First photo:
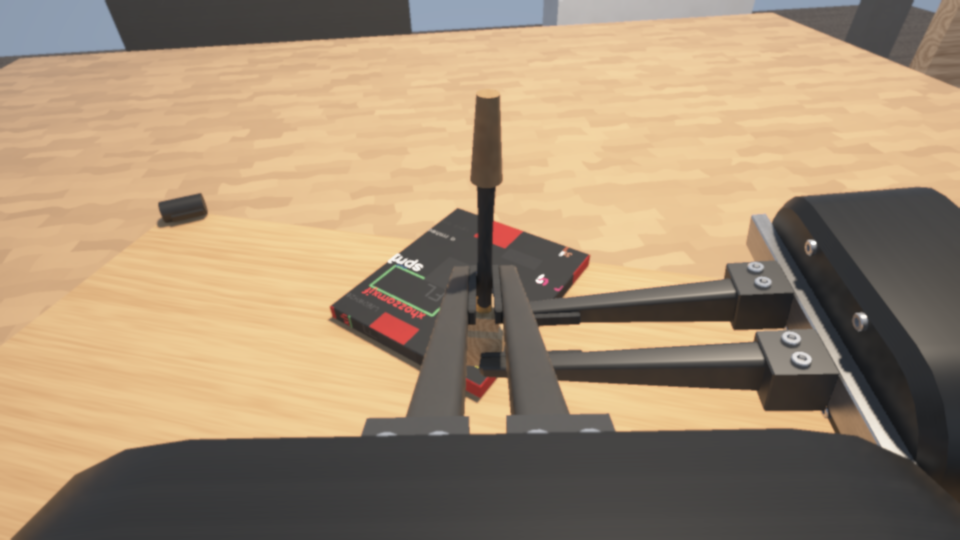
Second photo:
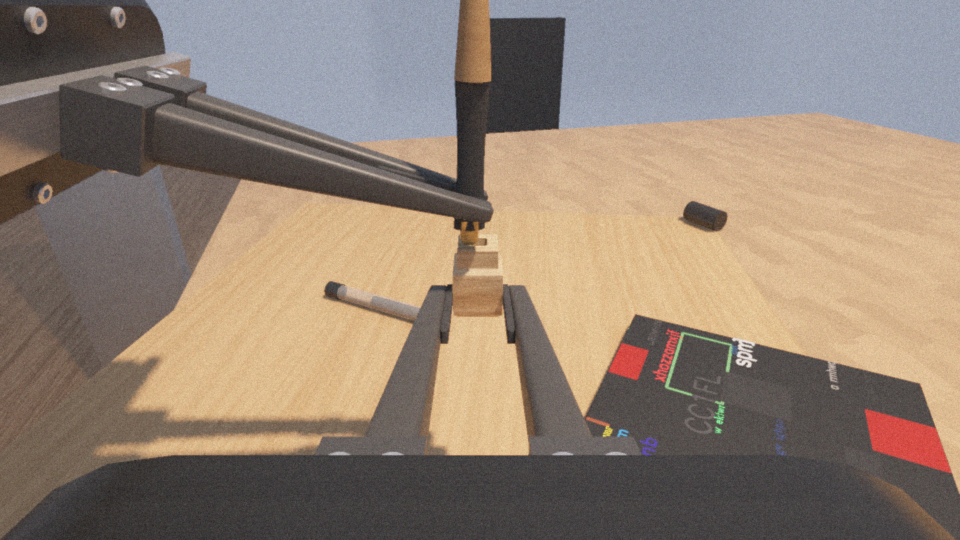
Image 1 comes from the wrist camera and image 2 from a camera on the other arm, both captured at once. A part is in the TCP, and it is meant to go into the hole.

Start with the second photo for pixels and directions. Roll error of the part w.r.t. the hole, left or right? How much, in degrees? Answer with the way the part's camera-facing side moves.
right, 7°
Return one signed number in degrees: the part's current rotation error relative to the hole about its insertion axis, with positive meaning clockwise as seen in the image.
-7
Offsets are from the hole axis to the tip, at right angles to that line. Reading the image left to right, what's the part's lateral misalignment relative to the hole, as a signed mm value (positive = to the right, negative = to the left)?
-2.8 mm
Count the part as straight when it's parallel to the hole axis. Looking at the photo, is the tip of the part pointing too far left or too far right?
It's pointing too far left.
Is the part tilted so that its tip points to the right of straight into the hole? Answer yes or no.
no
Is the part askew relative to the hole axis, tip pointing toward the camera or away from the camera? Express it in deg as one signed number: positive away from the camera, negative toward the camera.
2
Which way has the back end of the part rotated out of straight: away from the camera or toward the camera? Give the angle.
Toward the camera, 2°
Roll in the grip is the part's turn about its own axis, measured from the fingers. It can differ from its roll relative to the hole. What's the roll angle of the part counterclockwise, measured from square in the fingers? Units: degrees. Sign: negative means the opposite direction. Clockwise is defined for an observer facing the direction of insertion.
0
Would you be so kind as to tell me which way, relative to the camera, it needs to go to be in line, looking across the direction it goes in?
Away from the camera
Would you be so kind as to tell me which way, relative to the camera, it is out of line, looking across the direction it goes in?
Toward the camera
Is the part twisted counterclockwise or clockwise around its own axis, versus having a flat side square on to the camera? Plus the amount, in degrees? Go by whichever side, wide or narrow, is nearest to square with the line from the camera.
Unclear from this view: somewhere between 16° clockwise and 12° counterclockwise. I'd look again from closer, or from another side.
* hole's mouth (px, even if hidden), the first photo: [481, 304]
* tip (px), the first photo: [483, 310]
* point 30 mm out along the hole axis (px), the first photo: [479, 231]
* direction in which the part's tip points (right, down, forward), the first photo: [-0.01, 0.80, 0.60]
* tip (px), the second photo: [468, 242]
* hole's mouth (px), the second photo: [477, 241]
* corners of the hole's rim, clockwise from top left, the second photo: [468, 237], [487, 237], [487, 245], [468, 245]
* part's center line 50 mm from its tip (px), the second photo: [472, 73]
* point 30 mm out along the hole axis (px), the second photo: [477, 146]
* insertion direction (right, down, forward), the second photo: [0.00, 0.89, 0.45]
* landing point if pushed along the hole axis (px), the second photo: [468, 243]
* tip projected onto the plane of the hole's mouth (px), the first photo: [483, 310]
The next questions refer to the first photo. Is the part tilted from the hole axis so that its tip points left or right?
left
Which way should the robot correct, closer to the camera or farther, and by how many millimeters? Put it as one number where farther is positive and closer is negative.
+2.9 mm
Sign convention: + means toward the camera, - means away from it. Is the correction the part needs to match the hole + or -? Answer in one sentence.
The correction is -.
